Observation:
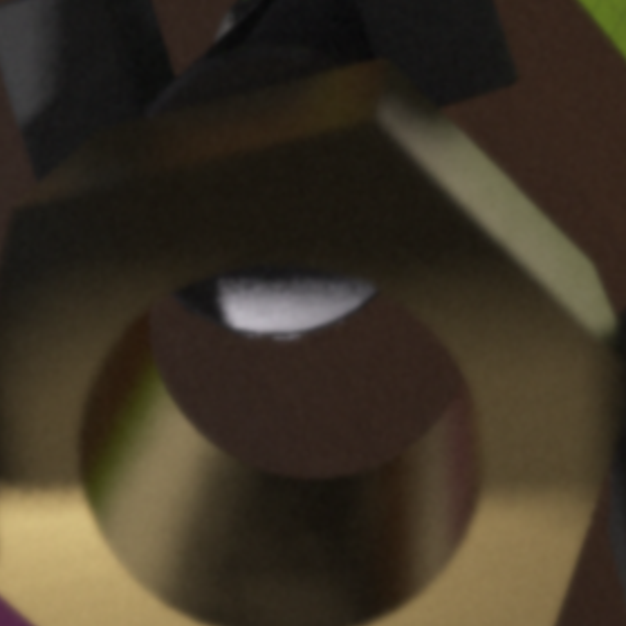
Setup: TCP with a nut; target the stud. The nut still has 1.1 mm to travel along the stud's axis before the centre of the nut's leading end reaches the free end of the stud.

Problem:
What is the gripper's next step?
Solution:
Swing the nut's rear end 2° towards the camera, pivoting on its leading end. Shift the nut 5.3 mm left and 9.3 mm towards the camera. Then guide it straight on.
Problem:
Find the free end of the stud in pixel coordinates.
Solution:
(272, 196)
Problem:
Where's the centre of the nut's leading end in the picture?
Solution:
(310, 329)
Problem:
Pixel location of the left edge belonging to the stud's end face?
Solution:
(134, 162)
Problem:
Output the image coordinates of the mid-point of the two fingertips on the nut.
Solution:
(292, 432)
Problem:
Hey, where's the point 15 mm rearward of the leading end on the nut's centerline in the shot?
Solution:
(290, 418)
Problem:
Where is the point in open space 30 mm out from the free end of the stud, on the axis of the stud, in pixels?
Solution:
(221, 336)
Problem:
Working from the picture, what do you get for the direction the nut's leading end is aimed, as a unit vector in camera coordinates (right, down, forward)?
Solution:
[0.02, -0.19, 0.98]
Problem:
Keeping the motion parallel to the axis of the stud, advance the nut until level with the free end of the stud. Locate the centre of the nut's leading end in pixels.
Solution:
(311, 324)
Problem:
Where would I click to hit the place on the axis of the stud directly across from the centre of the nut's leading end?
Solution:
(271, 199)
